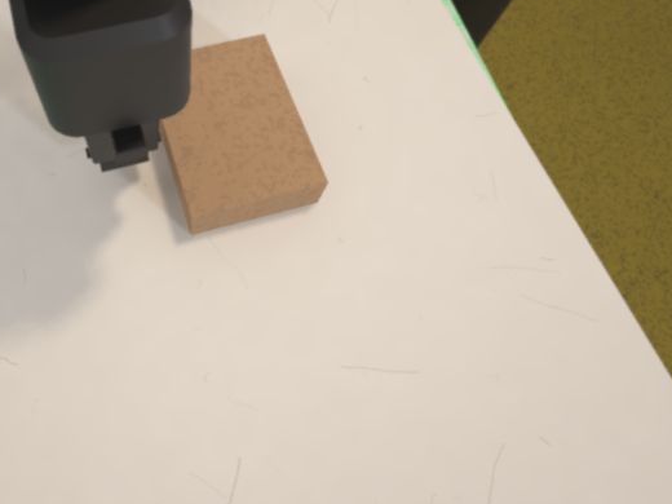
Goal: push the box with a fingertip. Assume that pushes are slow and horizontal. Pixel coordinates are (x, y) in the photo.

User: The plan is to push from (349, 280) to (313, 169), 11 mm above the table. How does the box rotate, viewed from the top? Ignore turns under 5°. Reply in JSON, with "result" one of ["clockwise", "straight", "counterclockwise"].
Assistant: {"result": "counterclockwise"}
